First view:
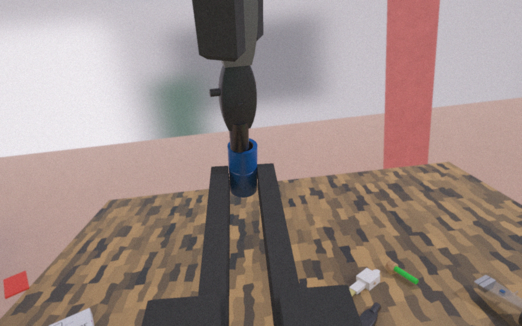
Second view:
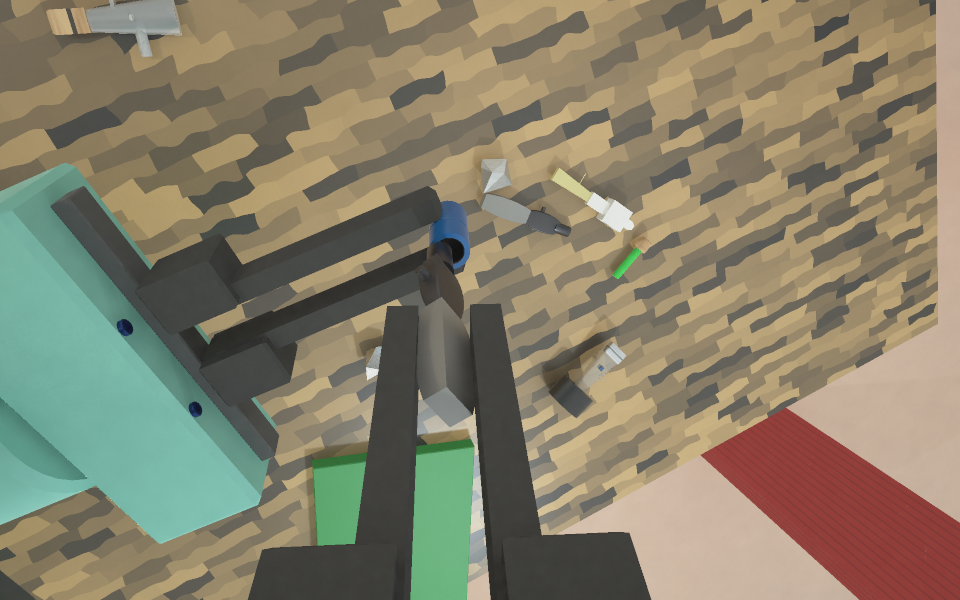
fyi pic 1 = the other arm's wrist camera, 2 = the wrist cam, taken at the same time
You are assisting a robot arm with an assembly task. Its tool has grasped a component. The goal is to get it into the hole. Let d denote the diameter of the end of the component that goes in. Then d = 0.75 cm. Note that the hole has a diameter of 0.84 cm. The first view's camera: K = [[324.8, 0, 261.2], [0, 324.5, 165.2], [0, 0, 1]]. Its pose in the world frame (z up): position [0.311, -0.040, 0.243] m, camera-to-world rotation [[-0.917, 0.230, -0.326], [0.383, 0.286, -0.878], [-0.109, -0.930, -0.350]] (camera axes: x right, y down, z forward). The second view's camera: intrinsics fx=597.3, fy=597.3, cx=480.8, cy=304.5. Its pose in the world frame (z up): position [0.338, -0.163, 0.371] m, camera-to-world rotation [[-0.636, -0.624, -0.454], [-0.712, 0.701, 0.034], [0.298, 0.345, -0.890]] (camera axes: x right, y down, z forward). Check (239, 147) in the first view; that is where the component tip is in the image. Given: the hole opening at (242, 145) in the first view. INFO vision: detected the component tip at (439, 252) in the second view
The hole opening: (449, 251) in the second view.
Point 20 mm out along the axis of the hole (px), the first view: (241, 100)

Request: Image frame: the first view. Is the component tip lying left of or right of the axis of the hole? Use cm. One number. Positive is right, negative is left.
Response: -0.1

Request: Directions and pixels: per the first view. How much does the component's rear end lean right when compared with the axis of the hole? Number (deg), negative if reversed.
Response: -0.3
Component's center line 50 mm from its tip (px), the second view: (445, 355)

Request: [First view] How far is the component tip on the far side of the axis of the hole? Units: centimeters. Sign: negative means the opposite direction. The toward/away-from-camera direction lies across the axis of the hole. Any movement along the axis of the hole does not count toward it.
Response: -0.3
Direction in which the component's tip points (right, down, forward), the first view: [-0.01, 0.81, 0.58]
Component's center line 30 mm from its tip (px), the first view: (236, 74)
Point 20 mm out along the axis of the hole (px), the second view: (450, 286)
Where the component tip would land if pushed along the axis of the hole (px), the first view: (239, 149)
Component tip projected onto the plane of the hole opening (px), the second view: (439, 251)
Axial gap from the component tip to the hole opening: 0.1 cm

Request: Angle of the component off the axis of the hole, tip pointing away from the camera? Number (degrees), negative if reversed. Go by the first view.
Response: -1.4
